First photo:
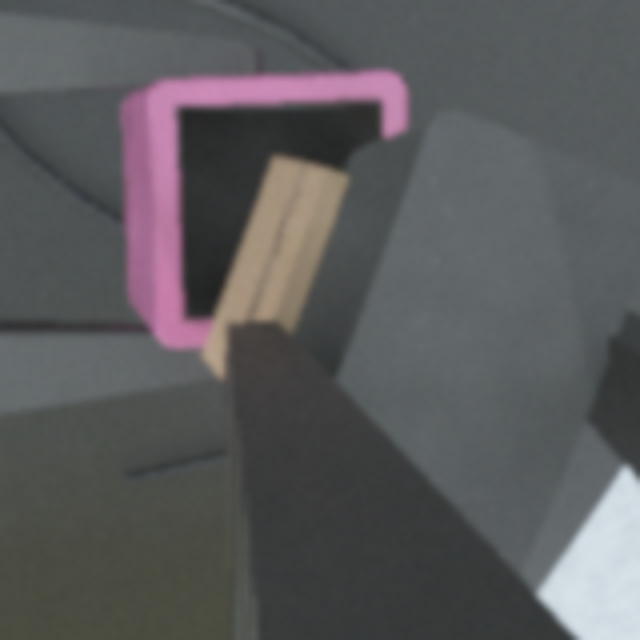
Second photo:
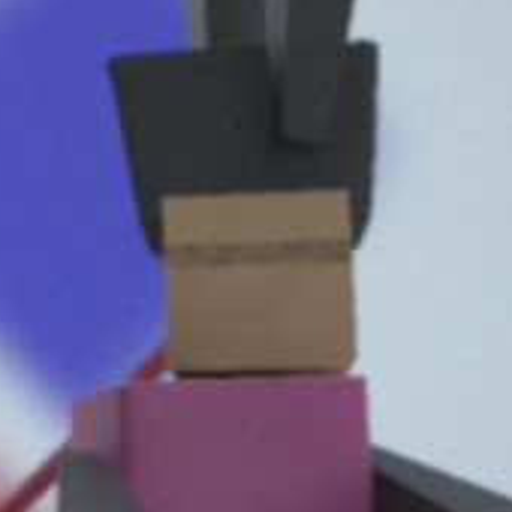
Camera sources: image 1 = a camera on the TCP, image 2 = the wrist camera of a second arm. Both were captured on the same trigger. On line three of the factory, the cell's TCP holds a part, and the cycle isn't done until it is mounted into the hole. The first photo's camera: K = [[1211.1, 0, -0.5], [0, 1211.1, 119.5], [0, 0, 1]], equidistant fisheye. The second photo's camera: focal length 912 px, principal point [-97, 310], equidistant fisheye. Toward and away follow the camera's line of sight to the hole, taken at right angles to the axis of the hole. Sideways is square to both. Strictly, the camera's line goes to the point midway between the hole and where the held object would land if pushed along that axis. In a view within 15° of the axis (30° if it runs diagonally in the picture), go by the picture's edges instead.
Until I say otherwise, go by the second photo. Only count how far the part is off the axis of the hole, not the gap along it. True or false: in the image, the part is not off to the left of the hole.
True
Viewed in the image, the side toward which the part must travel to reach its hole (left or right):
Left
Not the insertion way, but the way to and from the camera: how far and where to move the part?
10 mm closer to the camera
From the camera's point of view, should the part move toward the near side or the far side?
Toward the near side.
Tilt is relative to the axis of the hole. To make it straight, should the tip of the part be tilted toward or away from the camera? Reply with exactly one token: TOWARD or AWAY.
AWAY
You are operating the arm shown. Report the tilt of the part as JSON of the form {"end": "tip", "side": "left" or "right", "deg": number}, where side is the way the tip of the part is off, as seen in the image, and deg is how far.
{"end": "tip", "side": "left", "deg": 2}
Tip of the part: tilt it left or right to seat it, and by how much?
Right by 2°
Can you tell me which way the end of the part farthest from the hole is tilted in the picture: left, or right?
Right
